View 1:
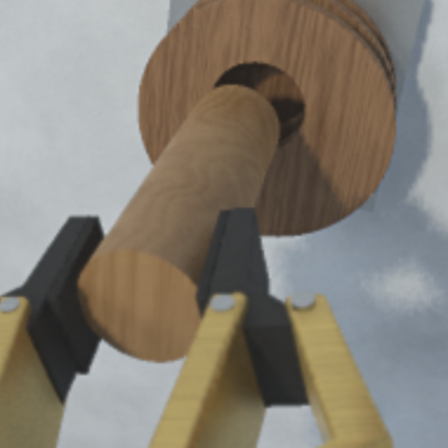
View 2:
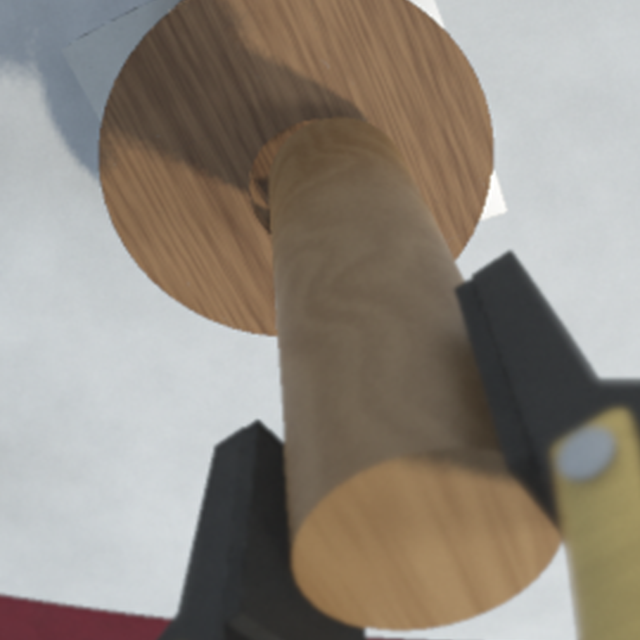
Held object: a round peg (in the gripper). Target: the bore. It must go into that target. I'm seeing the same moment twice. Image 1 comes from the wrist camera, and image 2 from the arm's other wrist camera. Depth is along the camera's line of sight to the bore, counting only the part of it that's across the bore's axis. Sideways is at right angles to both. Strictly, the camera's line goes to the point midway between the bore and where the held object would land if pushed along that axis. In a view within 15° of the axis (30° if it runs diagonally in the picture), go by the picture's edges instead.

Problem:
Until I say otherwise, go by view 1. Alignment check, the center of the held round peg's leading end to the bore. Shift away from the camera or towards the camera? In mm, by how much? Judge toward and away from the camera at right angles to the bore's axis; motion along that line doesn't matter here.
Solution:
4.7 mm towards

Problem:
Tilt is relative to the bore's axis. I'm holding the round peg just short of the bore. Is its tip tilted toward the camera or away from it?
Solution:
Away from the camera.

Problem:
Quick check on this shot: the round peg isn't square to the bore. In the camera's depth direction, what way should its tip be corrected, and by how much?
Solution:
Toward the camera, 2°

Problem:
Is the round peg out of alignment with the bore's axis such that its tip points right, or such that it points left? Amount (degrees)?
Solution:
1 degree right

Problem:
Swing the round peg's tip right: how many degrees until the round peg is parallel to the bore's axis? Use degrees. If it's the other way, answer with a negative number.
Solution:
-1
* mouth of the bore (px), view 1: (257, 107)
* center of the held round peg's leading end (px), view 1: (235, 127)
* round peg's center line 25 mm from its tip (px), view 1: (218, 159)
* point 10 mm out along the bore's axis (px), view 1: (251, 119)
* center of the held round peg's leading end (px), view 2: (338, 183)
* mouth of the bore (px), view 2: (320, 188)
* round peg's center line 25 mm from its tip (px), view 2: (351, 233)
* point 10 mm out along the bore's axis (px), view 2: (323, 204)
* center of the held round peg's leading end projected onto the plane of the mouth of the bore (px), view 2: (334, 166)
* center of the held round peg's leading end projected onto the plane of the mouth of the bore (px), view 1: (241, 114)

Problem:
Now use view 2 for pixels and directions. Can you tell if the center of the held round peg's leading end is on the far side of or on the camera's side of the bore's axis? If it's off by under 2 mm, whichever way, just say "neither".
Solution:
camera's side

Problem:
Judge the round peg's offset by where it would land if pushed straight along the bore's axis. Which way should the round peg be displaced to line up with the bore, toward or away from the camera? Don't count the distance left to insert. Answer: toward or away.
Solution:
away
